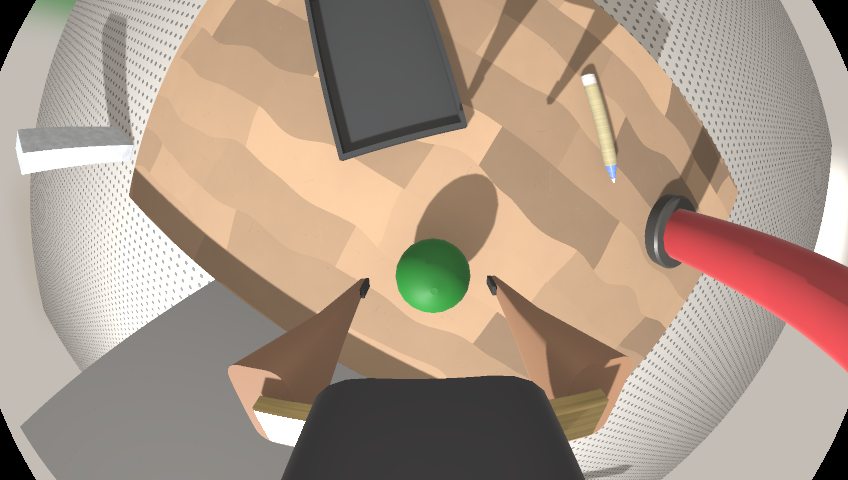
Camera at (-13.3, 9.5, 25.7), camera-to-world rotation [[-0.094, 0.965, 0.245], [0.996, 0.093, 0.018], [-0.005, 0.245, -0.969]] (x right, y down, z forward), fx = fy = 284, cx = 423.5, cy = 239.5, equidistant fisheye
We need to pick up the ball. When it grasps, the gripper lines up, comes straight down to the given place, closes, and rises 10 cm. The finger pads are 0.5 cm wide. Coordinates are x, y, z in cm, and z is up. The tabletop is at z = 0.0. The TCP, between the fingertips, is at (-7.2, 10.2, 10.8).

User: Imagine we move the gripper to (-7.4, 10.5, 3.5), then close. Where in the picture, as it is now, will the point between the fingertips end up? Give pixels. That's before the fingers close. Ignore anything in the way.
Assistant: (431, 244)

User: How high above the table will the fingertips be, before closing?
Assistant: 3.5 cm

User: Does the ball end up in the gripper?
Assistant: No.
